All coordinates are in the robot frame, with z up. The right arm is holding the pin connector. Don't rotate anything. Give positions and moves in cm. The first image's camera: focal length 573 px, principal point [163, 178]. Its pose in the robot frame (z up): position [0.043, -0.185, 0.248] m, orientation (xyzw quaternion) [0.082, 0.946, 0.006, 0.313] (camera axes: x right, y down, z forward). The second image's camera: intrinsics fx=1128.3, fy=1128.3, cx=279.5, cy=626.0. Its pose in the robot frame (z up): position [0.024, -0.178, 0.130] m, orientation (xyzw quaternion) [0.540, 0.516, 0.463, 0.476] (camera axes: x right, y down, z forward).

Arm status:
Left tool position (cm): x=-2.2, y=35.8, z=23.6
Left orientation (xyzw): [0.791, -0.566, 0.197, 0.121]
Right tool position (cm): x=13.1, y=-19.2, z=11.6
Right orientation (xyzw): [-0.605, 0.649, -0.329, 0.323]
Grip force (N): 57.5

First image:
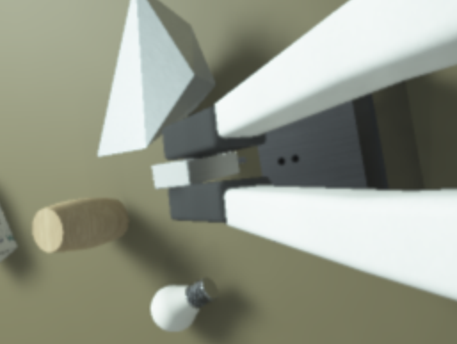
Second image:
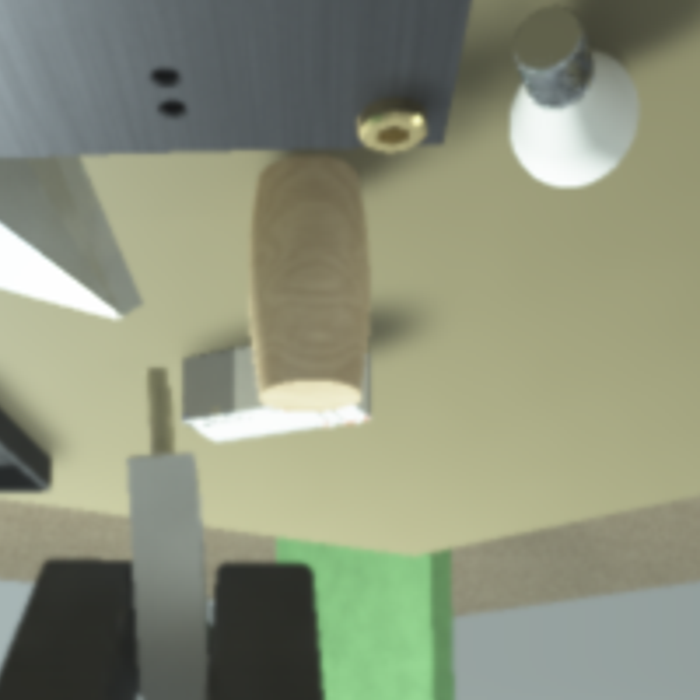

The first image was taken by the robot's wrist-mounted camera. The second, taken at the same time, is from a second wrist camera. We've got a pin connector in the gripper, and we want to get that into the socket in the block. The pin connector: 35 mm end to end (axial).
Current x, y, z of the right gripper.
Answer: x=13.1, y=-19.2, z=11.6
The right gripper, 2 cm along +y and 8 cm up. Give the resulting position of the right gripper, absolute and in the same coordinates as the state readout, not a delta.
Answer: x=13.1, y=-17.2, z=19.6
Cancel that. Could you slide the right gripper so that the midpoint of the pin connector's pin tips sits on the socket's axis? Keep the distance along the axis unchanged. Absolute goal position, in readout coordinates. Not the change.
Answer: x=12.6, y=-19.0, z=11.6
